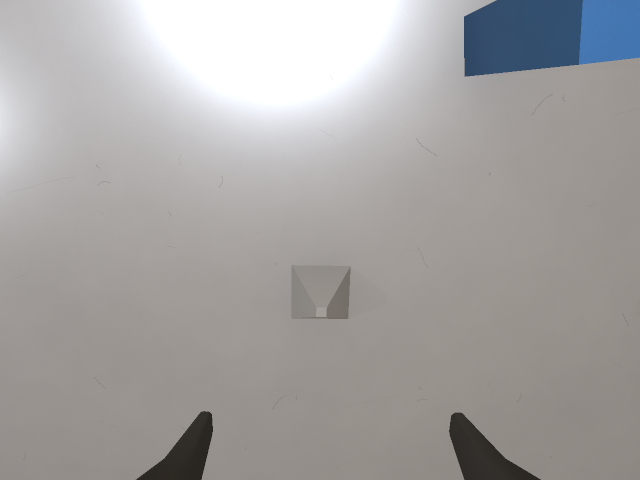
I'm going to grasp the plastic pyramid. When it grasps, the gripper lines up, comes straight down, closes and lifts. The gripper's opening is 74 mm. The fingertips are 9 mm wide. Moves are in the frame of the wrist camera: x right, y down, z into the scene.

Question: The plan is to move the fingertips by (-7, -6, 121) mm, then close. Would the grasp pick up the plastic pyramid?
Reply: No.

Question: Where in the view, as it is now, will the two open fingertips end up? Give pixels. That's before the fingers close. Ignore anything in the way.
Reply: (250, 327) and (378, 328)

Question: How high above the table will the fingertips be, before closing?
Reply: 11 mm
